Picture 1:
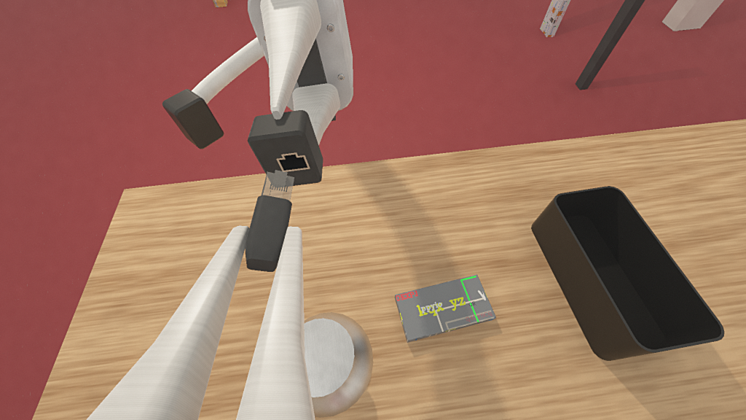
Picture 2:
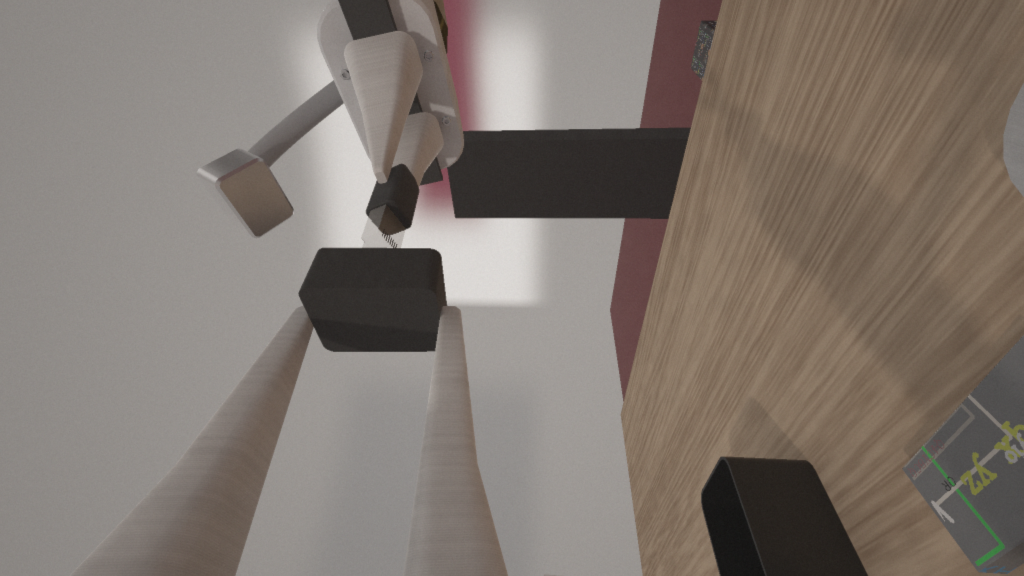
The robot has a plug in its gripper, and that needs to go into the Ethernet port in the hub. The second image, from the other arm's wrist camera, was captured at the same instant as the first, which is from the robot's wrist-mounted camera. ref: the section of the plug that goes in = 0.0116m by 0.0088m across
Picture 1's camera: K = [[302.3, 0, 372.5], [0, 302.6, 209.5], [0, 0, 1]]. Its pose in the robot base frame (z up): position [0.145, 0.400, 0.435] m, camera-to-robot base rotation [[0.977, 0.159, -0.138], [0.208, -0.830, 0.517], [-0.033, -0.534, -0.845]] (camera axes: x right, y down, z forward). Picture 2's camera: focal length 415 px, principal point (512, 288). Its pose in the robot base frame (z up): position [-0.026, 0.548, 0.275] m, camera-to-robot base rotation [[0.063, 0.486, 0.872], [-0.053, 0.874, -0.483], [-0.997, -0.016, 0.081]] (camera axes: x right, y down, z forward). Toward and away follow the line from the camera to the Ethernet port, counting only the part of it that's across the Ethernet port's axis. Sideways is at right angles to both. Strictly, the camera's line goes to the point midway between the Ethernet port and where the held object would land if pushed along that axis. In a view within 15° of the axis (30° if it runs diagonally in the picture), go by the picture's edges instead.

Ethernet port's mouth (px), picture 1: (293, 163)
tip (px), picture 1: (280, 179)
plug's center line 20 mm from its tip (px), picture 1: (272, 215)
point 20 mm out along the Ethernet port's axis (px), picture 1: (288, 194)
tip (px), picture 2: (380, 247)
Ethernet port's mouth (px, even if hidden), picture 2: (391, 286)
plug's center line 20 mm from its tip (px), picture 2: (391, 210)
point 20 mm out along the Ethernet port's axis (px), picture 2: (401, 244)
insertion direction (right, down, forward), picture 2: [0.03, 0.71, -0.70]
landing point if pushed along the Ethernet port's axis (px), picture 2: (370, 280)
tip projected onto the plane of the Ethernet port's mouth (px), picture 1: (284, 155)
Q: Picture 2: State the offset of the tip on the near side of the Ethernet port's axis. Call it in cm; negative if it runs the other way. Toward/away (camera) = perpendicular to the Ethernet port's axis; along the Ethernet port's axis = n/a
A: 0.0
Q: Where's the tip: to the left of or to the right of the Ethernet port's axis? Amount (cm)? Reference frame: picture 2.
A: left, 0.6 cm
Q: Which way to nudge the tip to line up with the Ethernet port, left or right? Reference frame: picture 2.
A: right
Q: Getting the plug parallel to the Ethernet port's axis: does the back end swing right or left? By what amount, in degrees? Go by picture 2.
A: 0°
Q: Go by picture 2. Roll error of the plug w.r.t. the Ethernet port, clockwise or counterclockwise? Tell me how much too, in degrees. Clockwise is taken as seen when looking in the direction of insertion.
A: clockwise, 26°
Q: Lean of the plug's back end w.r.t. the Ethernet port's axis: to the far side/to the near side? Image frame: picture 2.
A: near side
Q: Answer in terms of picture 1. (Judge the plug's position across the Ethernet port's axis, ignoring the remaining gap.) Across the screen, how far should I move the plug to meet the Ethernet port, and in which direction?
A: 5 mm to the right
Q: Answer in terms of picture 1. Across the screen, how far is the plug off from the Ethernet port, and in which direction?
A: 5 mm to the left
